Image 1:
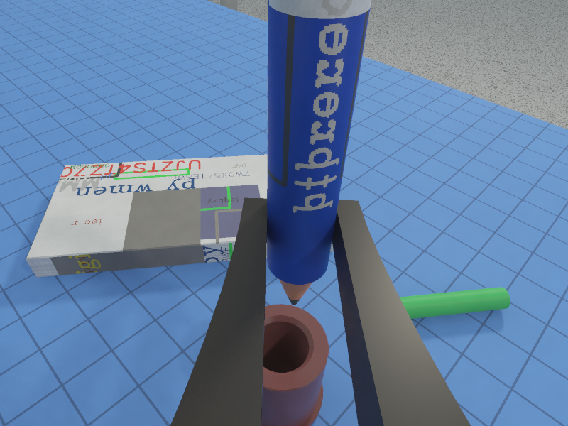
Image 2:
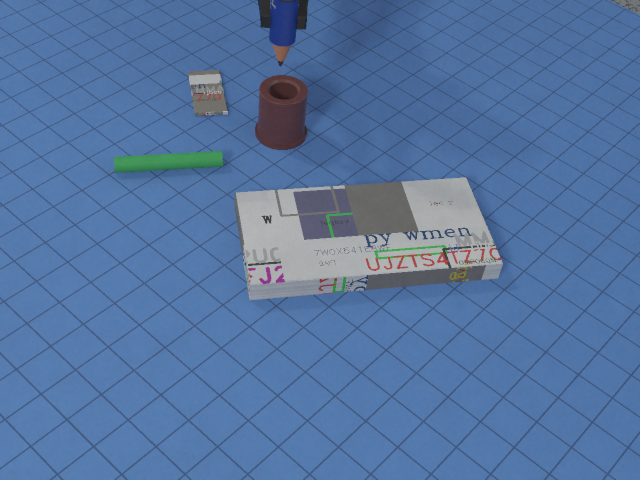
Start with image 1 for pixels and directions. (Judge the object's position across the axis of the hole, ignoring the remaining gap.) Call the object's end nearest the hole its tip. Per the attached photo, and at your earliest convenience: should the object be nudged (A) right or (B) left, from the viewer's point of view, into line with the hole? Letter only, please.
B
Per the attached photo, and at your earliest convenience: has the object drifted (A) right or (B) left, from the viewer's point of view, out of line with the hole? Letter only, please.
A
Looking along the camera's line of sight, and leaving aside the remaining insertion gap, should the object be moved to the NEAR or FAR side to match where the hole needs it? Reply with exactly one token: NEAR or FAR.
NEAR
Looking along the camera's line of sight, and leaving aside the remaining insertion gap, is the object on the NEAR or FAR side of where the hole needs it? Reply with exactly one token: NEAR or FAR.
FAR
